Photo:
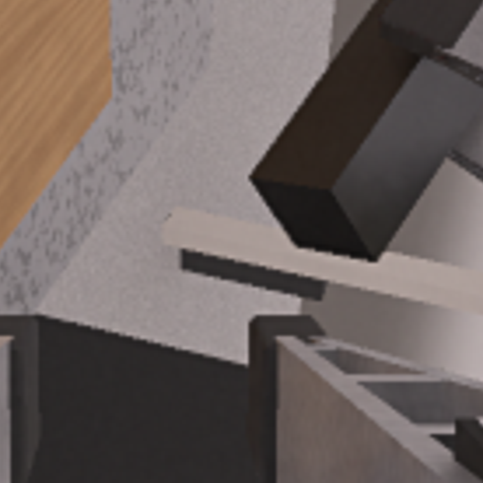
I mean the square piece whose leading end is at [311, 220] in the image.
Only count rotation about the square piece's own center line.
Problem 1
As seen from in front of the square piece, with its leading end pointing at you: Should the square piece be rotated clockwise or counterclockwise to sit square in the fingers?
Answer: clockwise
